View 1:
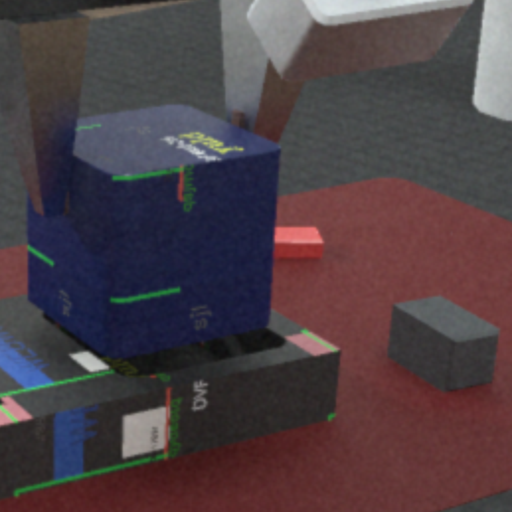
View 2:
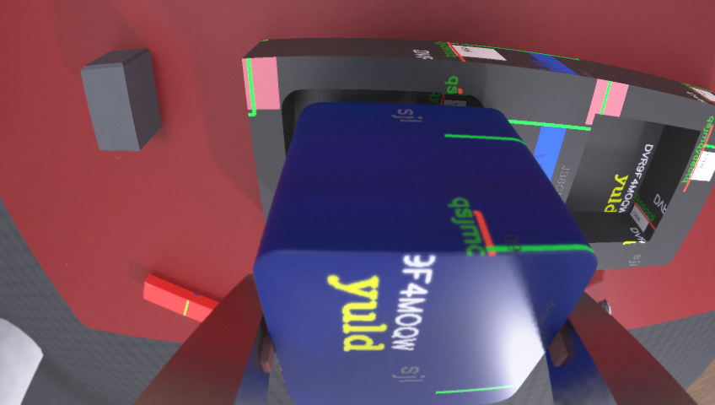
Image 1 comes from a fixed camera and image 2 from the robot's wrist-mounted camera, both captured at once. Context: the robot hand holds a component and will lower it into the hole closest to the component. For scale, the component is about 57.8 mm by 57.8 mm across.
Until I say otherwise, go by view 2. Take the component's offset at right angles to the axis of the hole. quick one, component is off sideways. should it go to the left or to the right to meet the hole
to the left

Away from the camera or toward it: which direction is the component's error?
Away from the camera.
